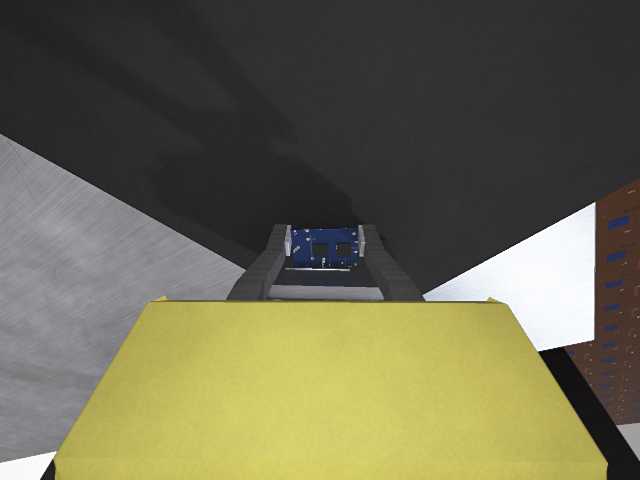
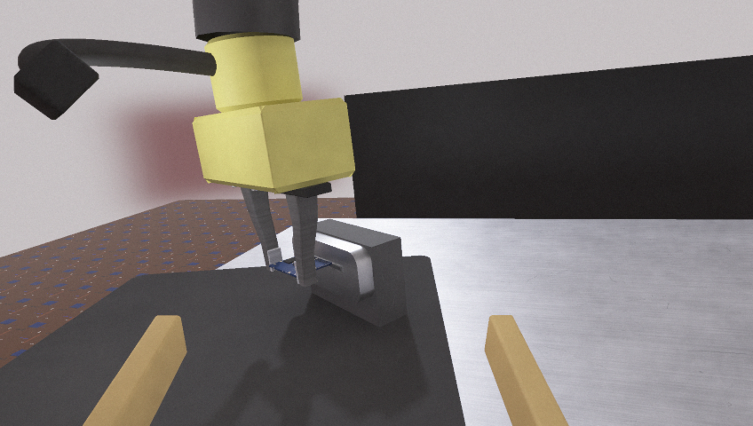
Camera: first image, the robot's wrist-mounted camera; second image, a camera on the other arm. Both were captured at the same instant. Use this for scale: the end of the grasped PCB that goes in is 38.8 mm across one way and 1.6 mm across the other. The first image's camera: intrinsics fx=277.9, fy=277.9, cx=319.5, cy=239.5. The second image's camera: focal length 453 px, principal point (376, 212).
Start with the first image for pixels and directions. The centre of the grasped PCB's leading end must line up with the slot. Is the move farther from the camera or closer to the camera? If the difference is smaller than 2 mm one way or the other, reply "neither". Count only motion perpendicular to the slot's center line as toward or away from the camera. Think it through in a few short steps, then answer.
The first image: leading end at (325, 266), slot at (317, 266)
The second image: leading end at (317, 258), slot at (325, 263)
Let g be the gap along the axis, d the offset away from the first image's camera, and s the offset to the right in the first image
s ≈ 5.2 mm
In the first image it looks -0.3 mm out along the axis: 0.7 g + 0.72 d - 0.01 s = -0.3
In the second image it looks -5.4 mm across the axis (down is positive): 0.94 d - 0.35 s = -5.4
Solving: g = 3.6 mm, d = -3.8 mm
Answer: Farther
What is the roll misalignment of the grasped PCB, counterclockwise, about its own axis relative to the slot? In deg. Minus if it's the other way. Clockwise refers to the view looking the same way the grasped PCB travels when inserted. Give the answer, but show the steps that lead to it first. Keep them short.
Across its leading end, its midline runs from (295, 267) to (356, 265)
Matched to the slot, that would run from (295, 266) to (356, 266)
So it's rolled about 2° counterclockwise
Answer: 2
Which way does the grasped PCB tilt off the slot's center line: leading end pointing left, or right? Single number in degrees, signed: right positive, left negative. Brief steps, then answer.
Leading end at (325, 266)
30 mm back along its center line: (324, 229)
If it were straight, that would be at (326, 229)
The difference has a component of 2.0 px left
At about 1.76 px/mm, that's 2.0 / 1.76 = 1.1 mm
Its back end leans asin(1.1 / 30) = 2° that way, so its leading end points right
Answer: 2
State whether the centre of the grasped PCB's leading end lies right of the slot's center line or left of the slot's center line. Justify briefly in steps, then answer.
Leading end at (325, 266), slot at (317, 266)
Gap along the axis ≈ 3.7 mm
Pushed straight in, it lands at (325, 270)
Its miss has a component of 8.0 px right
Scale that way ≈ 1.53 px/mm
Offset = 8.0 / 1.53 = 5.2 mm
Answer: Right
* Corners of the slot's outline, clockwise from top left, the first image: (287, 264), (348, 265), (348, 268), (287, 267)
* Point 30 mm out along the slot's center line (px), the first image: (317, 230)
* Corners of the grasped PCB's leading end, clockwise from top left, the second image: (303, 253), (332, 262), (332, 264), (303, 255)
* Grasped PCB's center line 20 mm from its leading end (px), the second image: (294, 266)
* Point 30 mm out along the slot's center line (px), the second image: (290, 275)
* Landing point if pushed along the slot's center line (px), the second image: (321, 257)
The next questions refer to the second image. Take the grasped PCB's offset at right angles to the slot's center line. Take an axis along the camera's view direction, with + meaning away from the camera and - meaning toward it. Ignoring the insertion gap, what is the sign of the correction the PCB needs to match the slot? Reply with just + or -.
-
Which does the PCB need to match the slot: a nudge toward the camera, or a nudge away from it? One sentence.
It needs a nudge toward the camera.
